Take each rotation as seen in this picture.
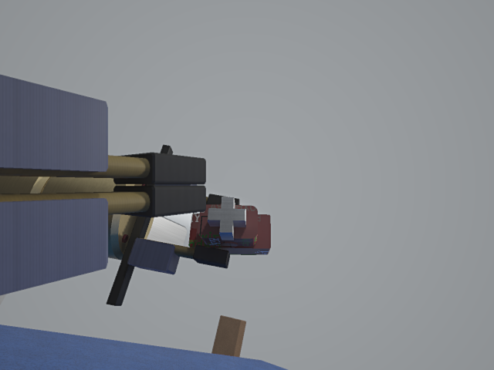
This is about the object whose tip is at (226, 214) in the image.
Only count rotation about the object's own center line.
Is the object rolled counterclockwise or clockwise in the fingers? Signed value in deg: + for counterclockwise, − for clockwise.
9
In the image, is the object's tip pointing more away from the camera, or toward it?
Toward
